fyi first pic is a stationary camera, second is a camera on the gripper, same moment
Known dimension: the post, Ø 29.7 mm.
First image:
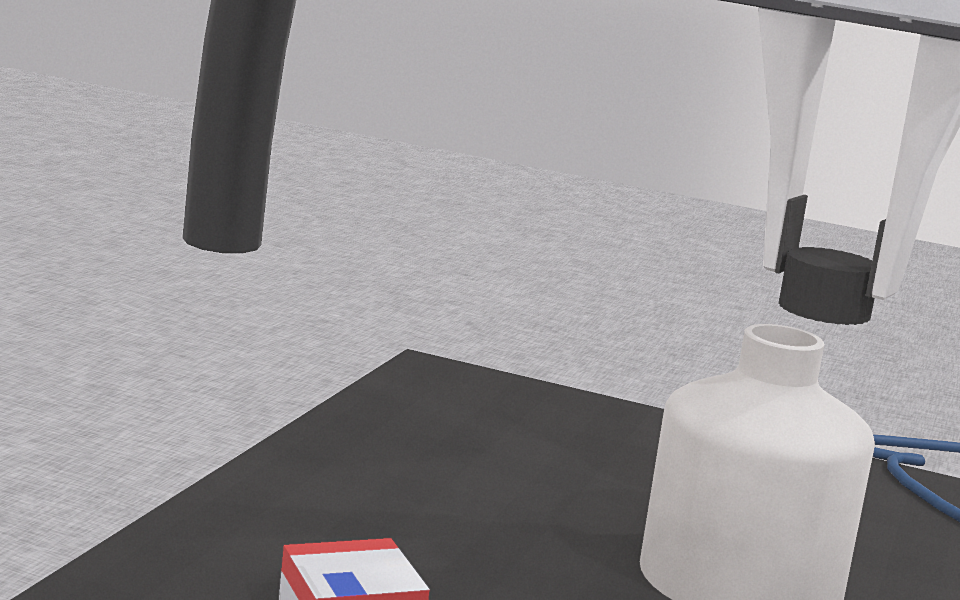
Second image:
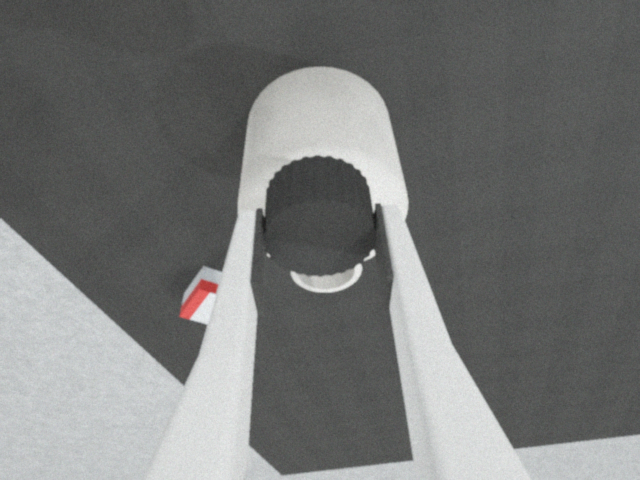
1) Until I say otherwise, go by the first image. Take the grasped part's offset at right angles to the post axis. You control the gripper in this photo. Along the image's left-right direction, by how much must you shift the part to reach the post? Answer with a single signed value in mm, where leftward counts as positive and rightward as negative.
+13.0 mm
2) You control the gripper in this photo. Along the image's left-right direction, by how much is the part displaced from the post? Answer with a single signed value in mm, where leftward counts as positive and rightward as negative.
-13.0 mm
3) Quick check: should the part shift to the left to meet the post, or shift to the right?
It should shift to the left.
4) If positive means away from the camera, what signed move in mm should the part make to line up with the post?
-42.3 mm
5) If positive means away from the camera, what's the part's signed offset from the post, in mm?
+42.3 mm
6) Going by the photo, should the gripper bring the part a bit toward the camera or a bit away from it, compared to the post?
A bit toward the camera, 42.3 mm.
